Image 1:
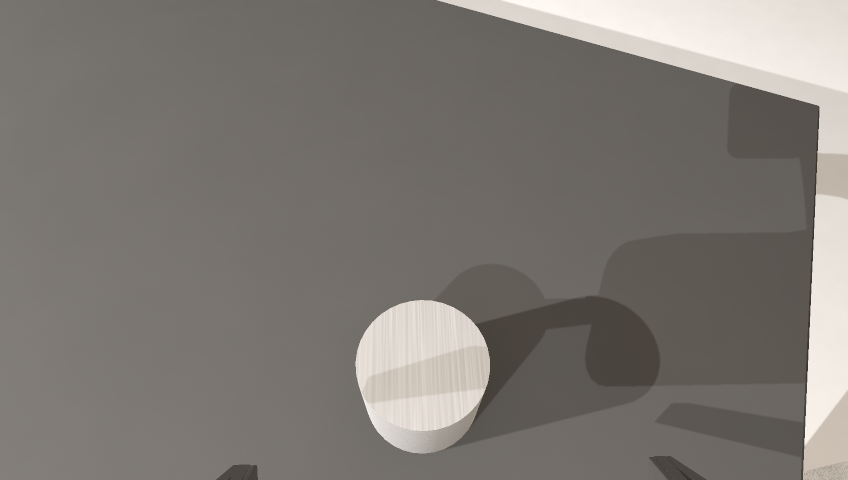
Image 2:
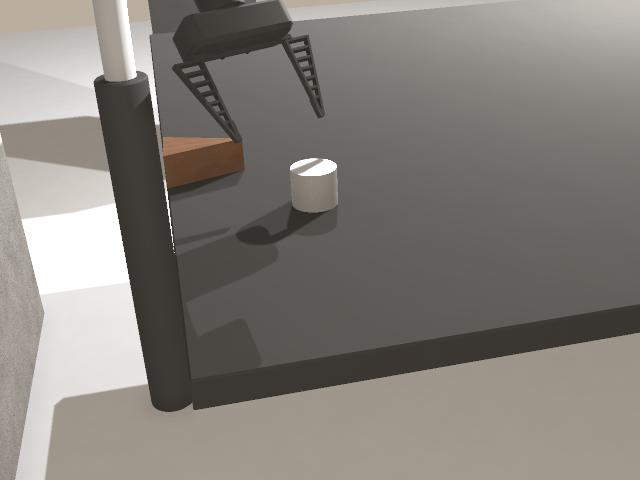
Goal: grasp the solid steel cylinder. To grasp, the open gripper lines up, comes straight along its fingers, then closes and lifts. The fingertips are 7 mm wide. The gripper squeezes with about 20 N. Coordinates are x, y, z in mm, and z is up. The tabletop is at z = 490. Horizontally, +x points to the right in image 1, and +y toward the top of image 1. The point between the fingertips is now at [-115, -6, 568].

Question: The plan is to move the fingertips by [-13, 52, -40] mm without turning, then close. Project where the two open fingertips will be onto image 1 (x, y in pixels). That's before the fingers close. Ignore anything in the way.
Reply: [277, 348] and [544, 344]

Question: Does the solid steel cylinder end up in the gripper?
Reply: Yes

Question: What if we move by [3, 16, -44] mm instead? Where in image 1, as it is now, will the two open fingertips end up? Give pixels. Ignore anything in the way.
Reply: [307, 447] and [599, 441]

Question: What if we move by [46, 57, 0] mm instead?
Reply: [425, 290] and [739, 285]

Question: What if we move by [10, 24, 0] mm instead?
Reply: [307, 387] and [660, 381]

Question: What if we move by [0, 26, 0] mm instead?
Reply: [273, 382] and [625, 376]

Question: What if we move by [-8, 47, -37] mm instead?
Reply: [285, 356] and [559, 351]

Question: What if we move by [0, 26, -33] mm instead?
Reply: [295, 409] and [592, 403]
